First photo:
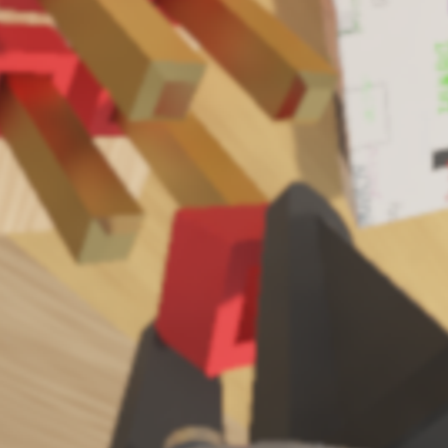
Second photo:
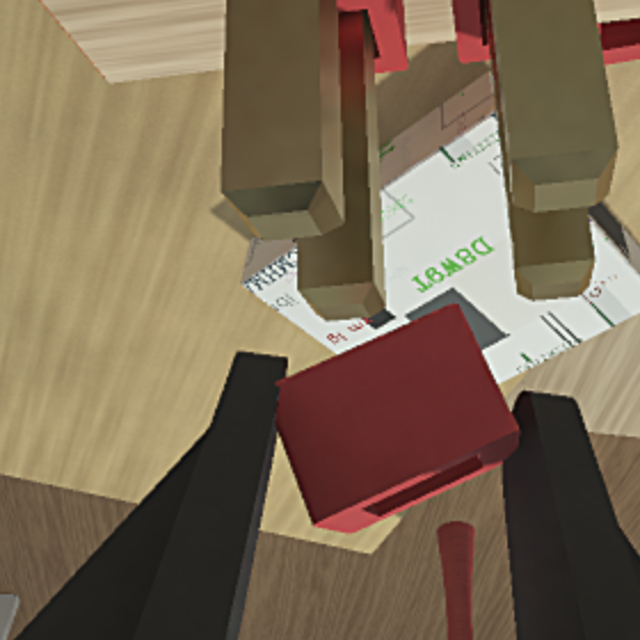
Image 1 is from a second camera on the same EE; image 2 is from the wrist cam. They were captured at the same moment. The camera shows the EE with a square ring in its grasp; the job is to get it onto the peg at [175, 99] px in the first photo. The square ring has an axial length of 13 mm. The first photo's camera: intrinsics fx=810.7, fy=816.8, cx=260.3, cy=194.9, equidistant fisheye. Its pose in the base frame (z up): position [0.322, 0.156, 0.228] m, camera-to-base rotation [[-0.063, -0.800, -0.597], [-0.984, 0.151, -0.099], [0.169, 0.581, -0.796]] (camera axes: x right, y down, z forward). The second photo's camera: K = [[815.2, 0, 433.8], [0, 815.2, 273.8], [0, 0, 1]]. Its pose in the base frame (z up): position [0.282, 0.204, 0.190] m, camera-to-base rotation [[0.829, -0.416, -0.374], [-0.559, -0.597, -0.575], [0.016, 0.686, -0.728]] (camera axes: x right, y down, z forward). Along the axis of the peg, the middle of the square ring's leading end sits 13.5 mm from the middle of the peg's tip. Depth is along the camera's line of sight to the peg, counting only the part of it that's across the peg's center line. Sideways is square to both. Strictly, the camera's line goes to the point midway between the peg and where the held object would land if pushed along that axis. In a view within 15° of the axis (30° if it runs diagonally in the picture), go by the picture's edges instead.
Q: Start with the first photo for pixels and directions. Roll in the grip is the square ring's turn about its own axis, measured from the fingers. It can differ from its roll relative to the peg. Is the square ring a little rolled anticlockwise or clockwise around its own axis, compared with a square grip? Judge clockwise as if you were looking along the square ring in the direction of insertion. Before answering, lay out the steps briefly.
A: Across its leading end, its midline runs from (202, 325) to (225, 204)
Square in the fingers, that would run from (189, 325) to (238, 206)
So it's rolled about 16° anticlockwise
Final answer: Anticlockwise
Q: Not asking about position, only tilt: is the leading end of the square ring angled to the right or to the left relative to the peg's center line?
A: Left
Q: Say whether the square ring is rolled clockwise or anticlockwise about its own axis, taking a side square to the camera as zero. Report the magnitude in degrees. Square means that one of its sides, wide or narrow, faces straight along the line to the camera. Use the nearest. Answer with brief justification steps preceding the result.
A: Across its leading end, its midline runs from (202, 325) to (225, 204)
Square to the camera, that would run from (180, 322) to (247, 210)
So it's rolled about 28° anticlockwise
Final answer: 28° anticlockwise
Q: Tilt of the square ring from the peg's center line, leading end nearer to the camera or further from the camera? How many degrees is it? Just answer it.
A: 12° further
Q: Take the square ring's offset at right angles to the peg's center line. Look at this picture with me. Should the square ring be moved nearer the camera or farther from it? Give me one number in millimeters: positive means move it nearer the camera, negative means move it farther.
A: +19.3 mm
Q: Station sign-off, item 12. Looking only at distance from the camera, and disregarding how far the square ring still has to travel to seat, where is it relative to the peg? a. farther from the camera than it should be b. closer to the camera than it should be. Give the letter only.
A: a
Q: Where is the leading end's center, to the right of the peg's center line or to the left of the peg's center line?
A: Left
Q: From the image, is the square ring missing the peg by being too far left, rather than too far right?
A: Yes
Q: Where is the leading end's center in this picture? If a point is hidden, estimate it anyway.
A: (213, 266)
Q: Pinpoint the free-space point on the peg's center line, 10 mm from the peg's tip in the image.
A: (211, 140)
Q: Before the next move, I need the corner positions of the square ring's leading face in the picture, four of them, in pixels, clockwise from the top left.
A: (172, 207), (273, 201), (249, 316), (151, 335)
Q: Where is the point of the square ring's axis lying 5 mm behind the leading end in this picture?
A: (235, 279)
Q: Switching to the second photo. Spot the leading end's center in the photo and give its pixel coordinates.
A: (375, 368)
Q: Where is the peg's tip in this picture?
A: (565, 195)
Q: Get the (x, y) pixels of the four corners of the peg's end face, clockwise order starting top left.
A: (534, 185), (598, 178), (593, 205), (534, 212)
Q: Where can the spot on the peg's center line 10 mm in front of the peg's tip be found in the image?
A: (578, 291)
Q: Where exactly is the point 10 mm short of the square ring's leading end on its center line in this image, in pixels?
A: (413, 458)
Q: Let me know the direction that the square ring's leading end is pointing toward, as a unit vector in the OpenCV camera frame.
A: [-0.40, -0.85, 0.34]
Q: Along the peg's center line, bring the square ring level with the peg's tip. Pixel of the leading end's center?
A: (370, 248)
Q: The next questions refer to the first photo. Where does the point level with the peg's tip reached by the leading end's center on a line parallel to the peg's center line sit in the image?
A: (171, 210)
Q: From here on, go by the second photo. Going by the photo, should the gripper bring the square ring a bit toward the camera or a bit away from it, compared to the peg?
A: A bit toward the camera, 8.5 mm.
